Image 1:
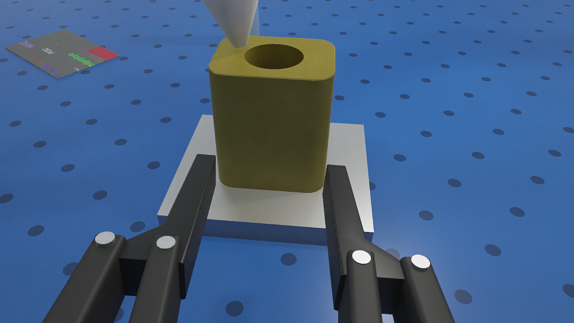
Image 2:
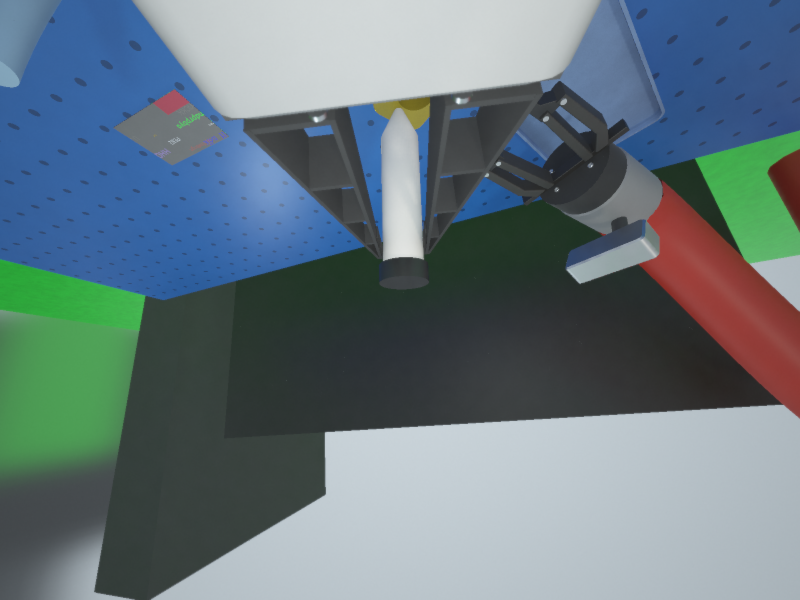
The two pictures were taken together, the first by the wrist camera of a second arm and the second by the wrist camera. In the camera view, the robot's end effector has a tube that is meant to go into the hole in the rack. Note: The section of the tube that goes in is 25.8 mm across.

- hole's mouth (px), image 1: (274, 55)
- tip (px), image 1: (239, 44)
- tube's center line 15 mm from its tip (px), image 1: (234, 11)
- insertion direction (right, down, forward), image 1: [-0.01, 0.79, 0.61]
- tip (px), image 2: (398, 111)
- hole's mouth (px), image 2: (415, 92)
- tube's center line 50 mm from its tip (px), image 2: (400, 173)
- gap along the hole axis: 2.6 mm
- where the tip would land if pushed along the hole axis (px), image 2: (398, 108)
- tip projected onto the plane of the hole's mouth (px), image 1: (240, 50)

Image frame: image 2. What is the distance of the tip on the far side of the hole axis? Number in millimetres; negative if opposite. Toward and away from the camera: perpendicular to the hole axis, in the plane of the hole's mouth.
8.9

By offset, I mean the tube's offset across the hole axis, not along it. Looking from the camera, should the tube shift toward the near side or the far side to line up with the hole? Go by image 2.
Near side

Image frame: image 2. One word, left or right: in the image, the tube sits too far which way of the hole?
left

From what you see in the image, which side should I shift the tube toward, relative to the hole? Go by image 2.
The right

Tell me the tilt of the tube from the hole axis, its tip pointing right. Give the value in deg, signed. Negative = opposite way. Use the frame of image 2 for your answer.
5
